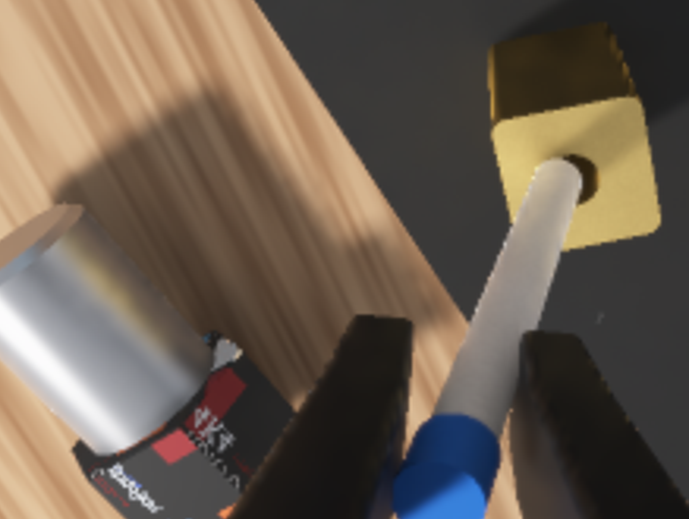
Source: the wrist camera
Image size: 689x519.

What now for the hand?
Swing the grasped test tube's back end 11° right and 4° to the far side, pivoting on its tip. Move the grasped test tube 2.3 mm right and 1.0 mm to the far side. Then guide it straight in.
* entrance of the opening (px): (572, 180)
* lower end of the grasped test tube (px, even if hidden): (558, 179)
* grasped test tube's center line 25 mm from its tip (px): (536, 239)
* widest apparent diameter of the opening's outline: 56 px
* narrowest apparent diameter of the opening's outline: 51 px
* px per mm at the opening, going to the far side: 5.5
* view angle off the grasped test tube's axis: 22°
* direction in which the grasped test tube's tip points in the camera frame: [0.09, -0.43, 0.90]
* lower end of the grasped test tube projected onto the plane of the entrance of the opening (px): (558, 177)
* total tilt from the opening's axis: 12°
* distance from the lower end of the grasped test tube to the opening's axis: 2.5 mm
